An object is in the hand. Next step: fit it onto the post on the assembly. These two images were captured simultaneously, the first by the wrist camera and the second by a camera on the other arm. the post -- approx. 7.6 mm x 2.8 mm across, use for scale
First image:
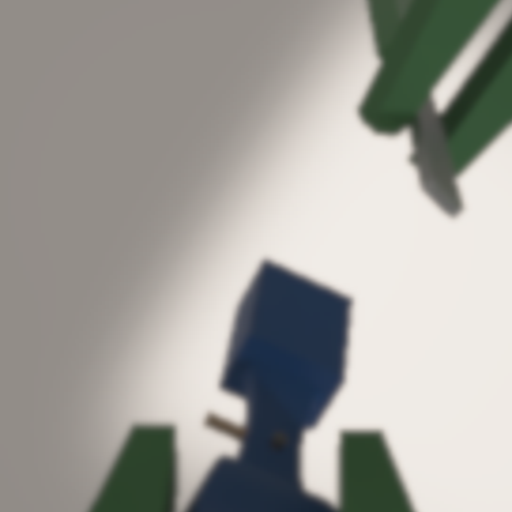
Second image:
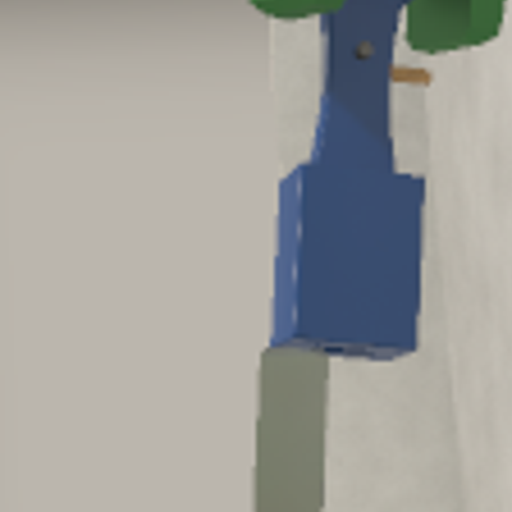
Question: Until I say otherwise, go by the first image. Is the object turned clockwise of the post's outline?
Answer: No.

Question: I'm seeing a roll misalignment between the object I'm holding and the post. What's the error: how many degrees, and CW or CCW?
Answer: 19° CCW

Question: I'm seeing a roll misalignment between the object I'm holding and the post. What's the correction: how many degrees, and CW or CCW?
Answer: 19° CW

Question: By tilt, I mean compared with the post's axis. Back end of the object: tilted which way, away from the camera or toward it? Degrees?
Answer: Away from the camera, 4°

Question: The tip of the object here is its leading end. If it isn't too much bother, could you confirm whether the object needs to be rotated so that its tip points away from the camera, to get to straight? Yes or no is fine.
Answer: Yes

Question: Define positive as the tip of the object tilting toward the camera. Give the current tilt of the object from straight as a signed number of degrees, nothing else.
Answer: 4

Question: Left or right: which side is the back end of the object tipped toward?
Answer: Left

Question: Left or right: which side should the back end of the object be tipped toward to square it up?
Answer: Right

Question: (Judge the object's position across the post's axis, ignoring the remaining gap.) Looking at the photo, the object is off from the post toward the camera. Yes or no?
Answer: No

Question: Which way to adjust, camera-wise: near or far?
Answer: Near.

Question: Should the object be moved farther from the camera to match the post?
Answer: No

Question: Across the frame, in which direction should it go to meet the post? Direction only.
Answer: right

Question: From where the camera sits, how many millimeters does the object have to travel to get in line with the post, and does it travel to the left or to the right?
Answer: 25.8 mm, to the right

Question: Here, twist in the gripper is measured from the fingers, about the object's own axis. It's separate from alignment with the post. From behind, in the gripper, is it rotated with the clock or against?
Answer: with
